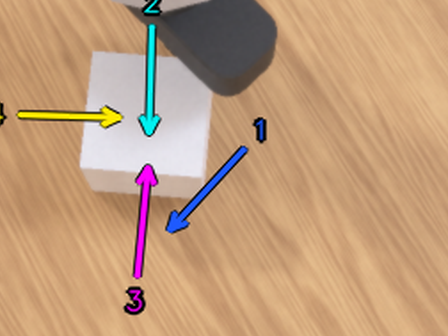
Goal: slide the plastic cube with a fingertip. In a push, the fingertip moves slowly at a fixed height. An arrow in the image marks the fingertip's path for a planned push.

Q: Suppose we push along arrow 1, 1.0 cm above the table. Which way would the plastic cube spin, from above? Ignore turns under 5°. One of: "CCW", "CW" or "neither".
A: CW
